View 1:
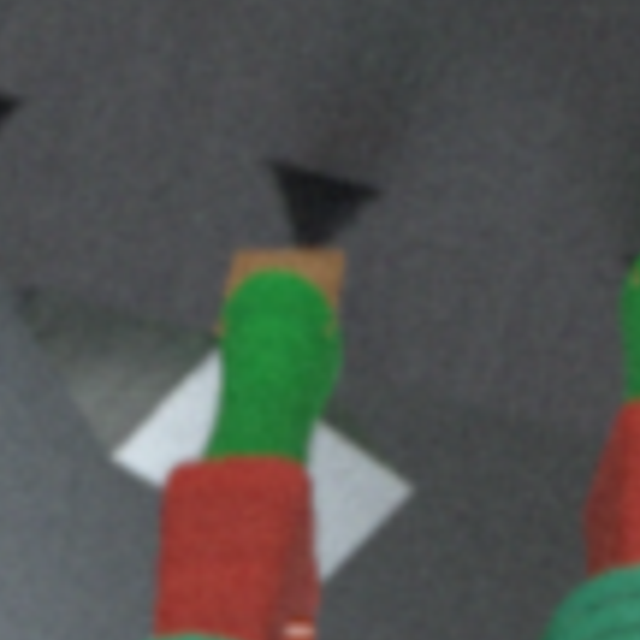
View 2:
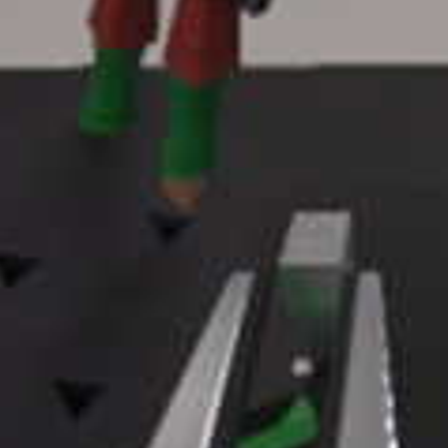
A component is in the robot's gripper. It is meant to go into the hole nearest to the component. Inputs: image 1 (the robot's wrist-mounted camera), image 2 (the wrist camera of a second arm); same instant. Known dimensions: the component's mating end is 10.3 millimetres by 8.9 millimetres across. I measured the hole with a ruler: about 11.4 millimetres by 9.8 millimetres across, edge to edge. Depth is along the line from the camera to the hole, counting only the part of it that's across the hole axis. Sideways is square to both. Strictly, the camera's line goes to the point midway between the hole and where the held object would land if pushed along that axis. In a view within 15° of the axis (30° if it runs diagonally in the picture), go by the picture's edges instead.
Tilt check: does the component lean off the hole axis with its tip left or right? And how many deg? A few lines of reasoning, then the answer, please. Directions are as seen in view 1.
Tip at (292, 277)
50 mm back along its center line: (236, 570)
If it were straight, that would be at (179, 583)
The difference has a component of 49.4 px right
At about 12.98 px/mm, that's 49.4 / 12.98 = 3.8 mm
Its tail end leans asin(3.8 / 50) = 4° that way, so its tip points left
So: left, 4°
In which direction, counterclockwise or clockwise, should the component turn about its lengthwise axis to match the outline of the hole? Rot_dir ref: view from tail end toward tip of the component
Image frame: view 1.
clockwise
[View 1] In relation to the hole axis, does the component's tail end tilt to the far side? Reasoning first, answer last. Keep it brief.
If it were straight, the component would be seen about 30° from end-on
It's seen about 27° from end-on
Its tail end leans 30 - 27 = 3° to the near side, so its tip points to the far side
So: no
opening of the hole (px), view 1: (316, 205)
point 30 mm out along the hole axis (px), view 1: (259, 355)
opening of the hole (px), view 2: (168, 225)
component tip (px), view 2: (184, 197)
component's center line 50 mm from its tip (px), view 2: (204, 44)
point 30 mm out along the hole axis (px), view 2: (188, 150)
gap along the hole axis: 11.0 mm
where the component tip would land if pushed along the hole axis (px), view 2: (177, 223)
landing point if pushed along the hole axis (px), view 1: (311, 226)
